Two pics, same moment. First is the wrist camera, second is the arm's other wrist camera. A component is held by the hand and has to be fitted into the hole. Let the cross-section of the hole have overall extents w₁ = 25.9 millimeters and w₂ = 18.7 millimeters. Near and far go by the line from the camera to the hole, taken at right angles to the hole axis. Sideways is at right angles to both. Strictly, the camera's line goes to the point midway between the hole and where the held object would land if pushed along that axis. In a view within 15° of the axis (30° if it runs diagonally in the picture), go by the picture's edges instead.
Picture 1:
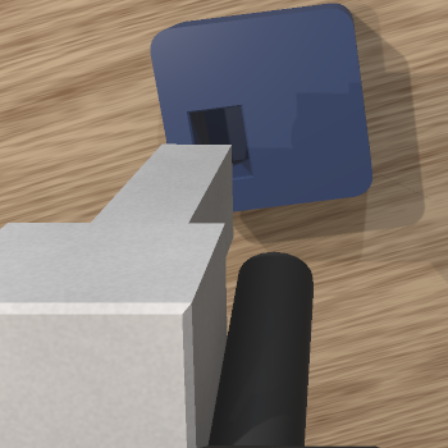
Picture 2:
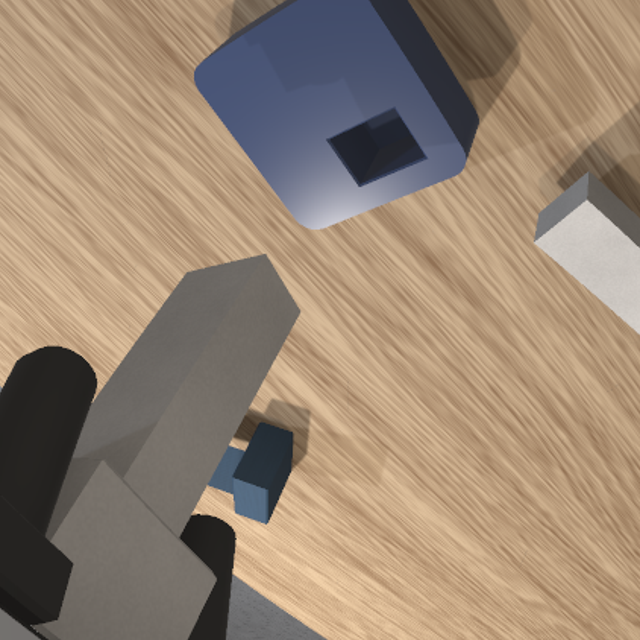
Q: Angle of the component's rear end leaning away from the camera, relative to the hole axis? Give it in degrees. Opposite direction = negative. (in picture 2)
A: 0

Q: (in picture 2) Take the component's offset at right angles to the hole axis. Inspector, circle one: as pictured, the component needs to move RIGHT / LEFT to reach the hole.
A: Right

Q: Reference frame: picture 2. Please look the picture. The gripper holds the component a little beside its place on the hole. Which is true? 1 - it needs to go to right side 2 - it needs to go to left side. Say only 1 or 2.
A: 1

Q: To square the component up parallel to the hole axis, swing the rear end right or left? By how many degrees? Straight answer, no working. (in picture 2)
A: right, 1°

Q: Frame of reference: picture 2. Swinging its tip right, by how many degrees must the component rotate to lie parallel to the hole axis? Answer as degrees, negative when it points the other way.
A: -1

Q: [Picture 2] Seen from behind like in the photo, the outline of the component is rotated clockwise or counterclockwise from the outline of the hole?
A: clockwise

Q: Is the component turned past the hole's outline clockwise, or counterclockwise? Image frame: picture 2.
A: clockwise

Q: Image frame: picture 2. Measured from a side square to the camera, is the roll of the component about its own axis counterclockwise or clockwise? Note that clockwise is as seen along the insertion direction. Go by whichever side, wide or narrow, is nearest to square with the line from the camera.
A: clockwise
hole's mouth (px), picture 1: [220, 144]
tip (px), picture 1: [198, 191]
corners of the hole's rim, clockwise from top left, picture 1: [188, 113], [240, 106], [251, 176], [200, 182]
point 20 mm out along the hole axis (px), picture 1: [210, 160]
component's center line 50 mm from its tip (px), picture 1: [148, 277]
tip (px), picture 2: [242, 291]
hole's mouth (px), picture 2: [376, 148]
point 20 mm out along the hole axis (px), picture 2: [358, 181]
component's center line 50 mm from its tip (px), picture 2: [141, 451]
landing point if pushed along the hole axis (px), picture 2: [341, 135]
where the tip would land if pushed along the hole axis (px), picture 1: [241, 120]

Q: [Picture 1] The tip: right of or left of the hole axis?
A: right

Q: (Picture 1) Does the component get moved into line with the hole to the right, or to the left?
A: left
